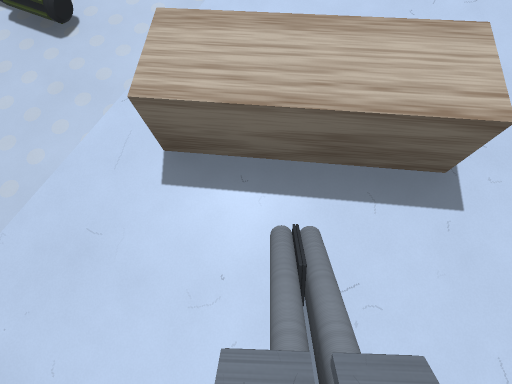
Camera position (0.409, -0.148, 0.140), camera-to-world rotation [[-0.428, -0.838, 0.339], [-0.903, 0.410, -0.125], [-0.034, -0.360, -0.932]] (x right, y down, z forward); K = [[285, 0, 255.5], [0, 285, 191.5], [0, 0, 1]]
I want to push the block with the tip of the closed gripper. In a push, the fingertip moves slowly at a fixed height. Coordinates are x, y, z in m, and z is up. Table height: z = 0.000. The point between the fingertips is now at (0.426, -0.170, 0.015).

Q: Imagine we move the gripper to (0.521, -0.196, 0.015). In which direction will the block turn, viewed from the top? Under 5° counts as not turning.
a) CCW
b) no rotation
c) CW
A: c

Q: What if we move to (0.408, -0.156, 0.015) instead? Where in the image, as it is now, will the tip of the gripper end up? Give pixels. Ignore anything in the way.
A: (285, 294)

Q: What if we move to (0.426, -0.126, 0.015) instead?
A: (201, 287)

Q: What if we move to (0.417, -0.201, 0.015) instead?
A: (366, 231)

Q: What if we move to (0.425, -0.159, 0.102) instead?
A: (285, 164)
